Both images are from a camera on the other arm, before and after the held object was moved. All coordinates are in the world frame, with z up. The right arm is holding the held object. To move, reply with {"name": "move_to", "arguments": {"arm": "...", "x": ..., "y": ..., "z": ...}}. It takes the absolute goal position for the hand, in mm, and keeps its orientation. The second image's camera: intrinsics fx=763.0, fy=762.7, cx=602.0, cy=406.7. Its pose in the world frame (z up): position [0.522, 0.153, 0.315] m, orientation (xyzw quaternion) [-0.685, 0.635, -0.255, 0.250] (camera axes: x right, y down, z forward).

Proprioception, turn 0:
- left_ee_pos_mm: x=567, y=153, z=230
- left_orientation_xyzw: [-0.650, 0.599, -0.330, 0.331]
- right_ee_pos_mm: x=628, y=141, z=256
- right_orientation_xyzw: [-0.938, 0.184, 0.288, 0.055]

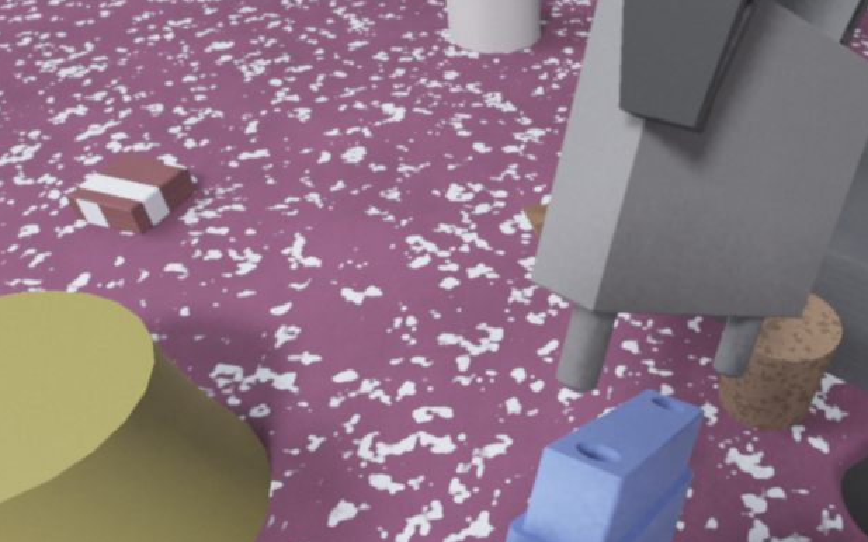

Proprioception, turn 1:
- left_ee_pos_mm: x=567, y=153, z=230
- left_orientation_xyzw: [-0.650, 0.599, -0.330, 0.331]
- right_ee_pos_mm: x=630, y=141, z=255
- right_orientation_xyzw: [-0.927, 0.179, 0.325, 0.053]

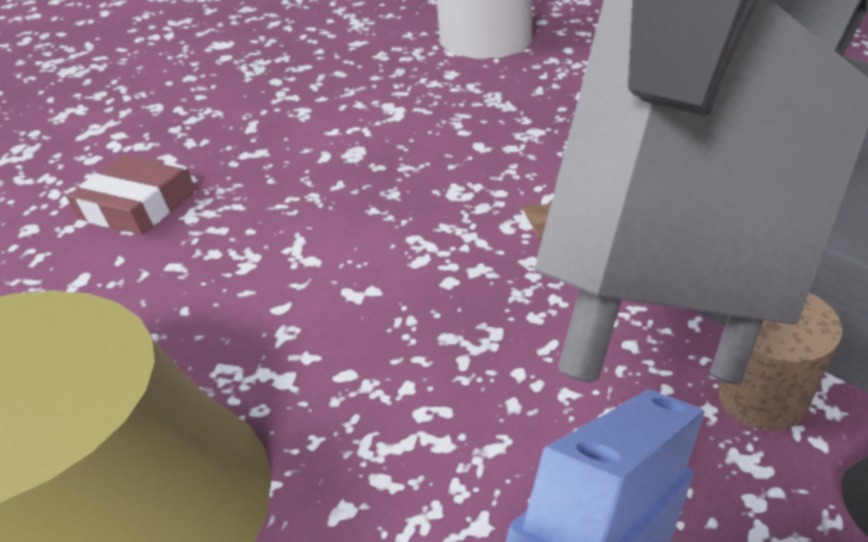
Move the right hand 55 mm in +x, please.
{"name": "move_to", "arguments": {"arm": "right", "x": 685, "y": 141, "z": 255}}
